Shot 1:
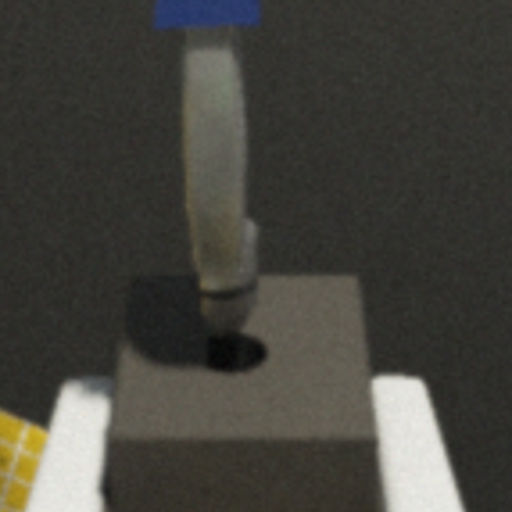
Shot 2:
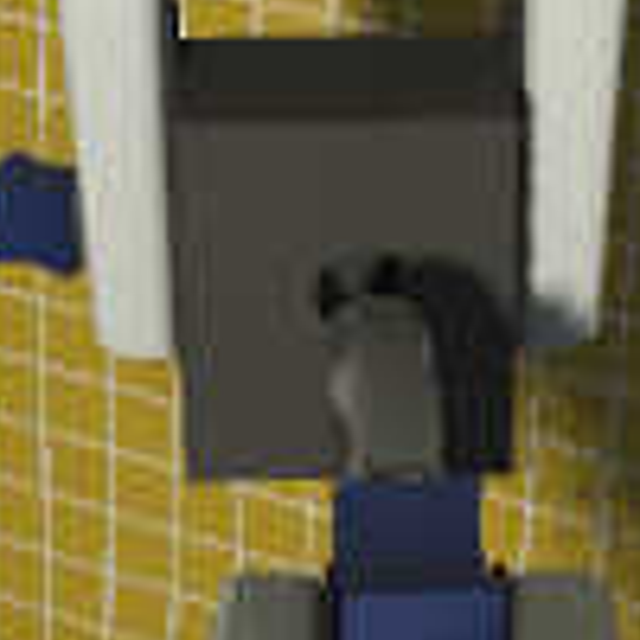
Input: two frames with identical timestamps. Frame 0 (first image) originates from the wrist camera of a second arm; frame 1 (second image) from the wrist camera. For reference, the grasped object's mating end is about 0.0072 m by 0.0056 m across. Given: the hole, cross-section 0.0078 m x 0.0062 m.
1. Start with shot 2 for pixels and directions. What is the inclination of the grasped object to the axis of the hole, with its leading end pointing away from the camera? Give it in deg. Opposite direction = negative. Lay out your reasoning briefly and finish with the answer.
If it were straight, the grasped object would be seen about 27° from end-on
It's seen about 27° from end-on
Its rear end leans 27 - 27 = 0°
=> 0

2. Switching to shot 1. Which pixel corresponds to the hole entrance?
[229, 352]

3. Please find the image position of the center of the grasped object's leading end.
[224, 327]

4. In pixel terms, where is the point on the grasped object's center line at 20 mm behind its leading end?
[216, 148]

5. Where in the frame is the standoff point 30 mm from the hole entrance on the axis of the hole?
[228, 80]

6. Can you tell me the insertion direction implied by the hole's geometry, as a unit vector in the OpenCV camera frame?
[0.00, 0.90, 0.43]

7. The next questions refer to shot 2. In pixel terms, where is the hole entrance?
[366, 295]

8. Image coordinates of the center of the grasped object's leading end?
[374, 315]

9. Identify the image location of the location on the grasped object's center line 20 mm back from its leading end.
[391, 451]

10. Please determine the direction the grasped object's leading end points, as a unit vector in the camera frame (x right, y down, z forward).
[-0.09, -0.42, 0.90]

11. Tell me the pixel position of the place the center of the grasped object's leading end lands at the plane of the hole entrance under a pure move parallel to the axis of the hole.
[373, 298]

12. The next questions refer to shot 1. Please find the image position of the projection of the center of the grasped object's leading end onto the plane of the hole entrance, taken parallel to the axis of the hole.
[225, 351]

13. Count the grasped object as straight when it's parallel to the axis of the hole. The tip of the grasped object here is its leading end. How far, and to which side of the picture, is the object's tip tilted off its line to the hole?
2° to the right

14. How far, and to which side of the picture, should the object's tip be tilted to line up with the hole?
2° to the left
